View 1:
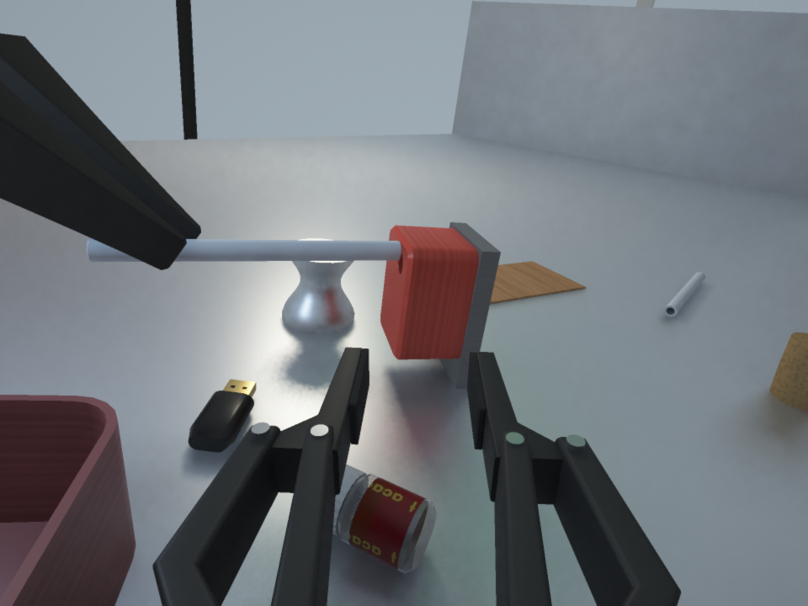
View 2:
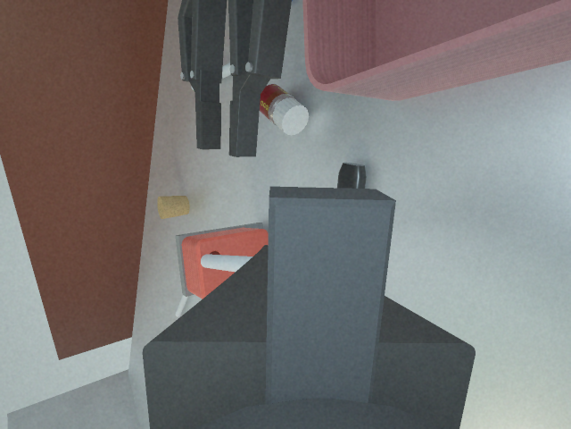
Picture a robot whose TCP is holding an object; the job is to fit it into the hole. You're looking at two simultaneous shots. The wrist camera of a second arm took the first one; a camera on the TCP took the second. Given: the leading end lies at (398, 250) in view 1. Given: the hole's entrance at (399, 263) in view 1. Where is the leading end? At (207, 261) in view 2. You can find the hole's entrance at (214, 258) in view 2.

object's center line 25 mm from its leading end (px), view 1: (344, 250)
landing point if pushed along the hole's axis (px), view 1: (401, 250)
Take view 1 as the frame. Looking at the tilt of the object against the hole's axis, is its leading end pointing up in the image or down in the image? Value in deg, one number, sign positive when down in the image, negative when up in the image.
-2.1
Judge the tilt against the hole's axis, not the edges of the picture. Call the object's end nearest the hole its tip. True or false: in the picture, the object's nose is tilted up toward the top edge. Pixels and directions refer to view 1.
True
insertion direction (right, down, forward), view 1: [0.97, 0.01, 0.26]
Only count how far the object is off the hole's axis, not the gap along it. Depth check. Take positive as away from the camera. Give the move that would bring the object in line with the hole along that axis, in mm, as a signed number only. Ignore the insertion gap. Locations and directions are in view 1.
+1.8
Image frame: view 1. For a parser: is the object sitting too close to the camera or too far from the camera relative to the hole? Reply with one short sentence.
It is too close to the camera.
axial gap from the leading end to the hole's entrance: 1.5 mm
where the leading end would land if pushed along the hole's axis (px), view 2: (206, 260)
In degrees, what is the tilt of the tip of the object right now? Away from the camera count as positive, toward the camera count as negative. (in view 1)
+4.0°
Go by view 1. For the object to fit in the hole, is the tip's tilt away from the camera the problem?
Yes
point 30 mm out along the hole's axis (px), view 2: (234, 263)
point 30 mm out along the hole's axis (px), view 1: (335, 261)
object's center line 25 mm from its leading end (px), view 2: (222, 262)
